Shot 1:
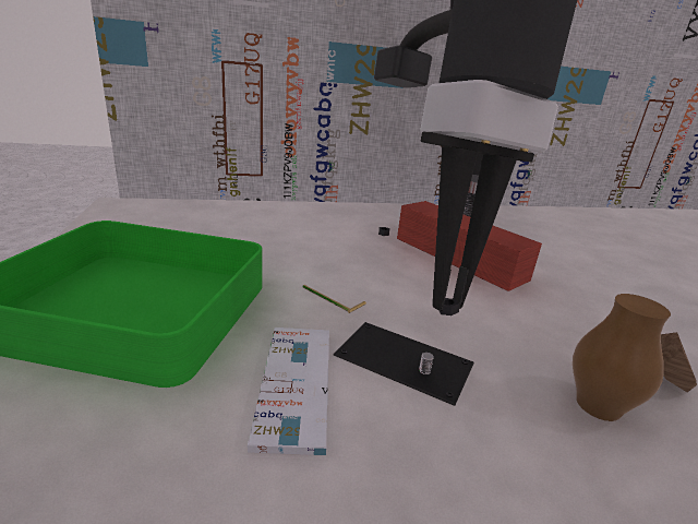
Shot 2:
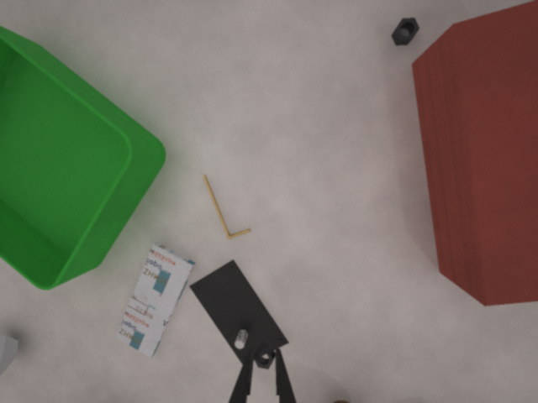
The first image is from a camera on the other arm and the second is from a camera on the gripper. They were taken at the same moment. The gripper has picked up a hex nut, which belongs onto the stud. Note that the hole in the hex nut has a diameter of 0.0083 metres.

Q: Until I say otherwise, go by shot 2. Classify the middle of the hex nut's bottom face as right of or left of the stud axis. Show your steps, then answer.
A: Leading end at [265, 352], stud at [239, 344]
Gap along the axis ≈ 20.1 mm
Pushed straight on, it lands at [270, 331]
Its miss has a component of 26.0 px right
Scale that way ≈ 1.25 px/mm
Offset = 26.0 / 1.25 = 20.8 mm
Answer: right

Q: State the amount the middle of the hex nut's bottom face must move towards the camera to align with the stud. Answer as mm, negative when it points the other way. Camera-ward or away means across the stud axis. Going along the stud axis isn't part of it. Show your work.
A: Shot 2: leading end at [265, 352], stud at [239, 344]
Shot 1: leading end at [448, 311], stud at [427, 355]
Let g be the gap along the axis, d the offset away from shot 2's camera, and s the offset to the right in shot 2
s ≈ 20.8 mm
In shot 2 it looks -2.0 mm out along the axis: 0.69 g + 0.72 d - 0.05 s = -2.0
In shot 1 it looks 32.8 mm out along the axis: 0.81 g - 0.51 d + 0.29 s = 32.8
Solving: g = 20.1 mm, d = -20.6 mm
Answer: -20.6

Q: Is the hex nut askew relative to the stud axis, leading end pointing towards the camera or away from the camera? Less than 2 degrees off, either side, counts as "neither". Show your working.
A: If it were straight, the hex nut would be seen about 44° from end-on
It's seen about 36° from end-on
Its tail end leans 44 - 36 = 8° towards the camera, so its leading end points away from the camera
Answer: away

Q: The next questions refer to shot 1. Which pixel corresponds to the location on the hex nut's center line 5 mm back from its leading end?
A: [448, 304]

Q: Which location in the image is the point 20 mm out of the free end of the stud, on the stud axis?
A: [432, 330]

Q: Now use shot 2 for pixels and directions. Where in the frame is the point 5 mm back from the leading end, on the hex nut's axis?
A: [263, 356]

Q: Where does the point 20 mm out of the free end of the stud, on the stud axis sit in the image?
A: [231, 366]

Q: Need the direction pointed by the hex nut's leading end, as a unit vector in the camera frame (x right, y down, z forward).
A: [0.27, 0.05, 0.96]

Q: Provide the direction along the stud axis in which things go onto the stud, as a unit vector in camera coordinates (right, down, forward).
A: [0.14, -0.13, 0.98]

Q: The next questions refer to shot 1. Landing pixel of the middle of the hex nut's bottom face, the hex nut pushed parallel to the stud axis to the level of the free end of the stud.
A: [443, 335]
